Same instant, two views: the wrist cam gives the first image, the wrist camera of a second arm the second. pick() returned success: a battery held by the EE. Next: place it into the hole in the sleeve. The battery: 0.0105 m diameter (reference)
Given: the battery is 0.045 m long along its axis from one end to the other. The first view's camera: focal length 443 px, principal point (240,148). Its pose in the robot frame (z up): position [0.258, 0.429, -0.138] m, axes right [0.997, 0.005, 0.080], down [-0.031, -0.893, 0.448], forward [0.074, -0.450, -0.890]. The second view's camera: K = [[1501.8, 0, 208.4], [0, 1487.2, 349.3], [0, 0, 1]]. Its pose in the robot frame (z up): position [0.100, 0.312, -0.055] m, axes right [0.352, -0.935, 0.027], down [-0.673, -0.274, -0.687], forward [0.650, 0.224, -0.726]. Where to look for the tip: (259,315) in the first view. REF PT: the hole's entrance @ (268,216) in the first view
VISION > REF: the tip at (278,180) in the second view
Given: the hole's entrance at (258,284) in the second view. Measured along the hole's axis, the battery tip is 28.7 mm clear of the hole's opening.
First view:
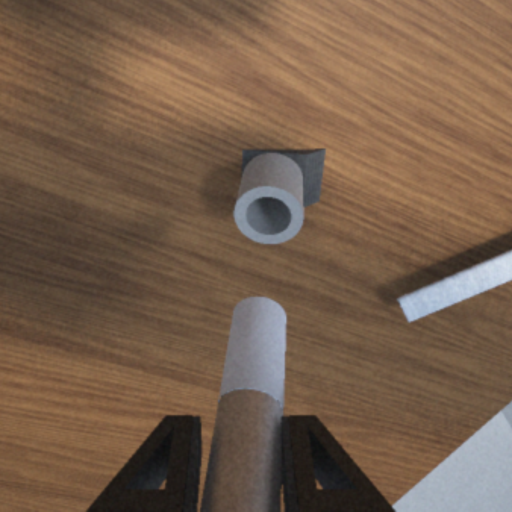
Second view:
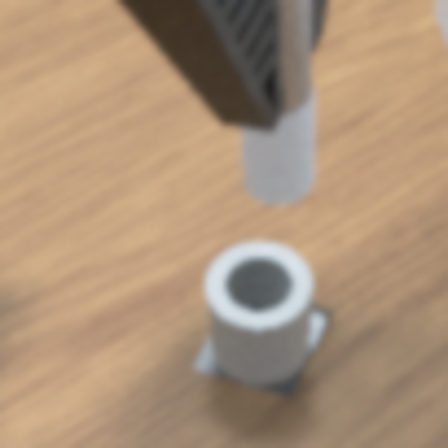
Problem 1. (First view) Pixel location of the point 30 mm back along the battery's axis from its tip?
(243,481)

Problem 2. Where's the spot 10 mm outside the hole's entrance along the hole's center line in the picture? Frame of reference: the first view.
(265,241)

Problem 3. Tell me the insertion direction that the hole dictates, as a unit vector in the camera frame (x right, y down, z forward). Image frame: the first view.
[0.12, -0.44, 0.89]

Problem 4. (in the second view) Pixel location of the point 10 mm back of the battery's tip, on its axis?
(276,135)

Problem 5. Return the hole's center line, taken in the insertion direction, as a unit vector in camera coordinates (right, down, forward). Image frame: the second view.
[0.05, 0.54, 0.84]

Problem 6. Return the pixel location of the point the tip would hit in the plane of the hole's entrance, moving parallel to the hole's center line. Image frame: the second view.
(280,288)

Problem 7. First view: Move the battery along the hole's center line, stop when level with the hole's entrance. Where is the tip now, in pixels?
(268,228)

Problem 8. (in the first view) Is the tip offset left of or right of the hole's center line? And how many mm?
0 mm

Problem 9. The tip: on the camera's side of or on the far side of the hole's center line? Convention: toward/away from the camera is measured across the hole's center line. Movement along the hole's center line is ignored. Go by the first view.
far side
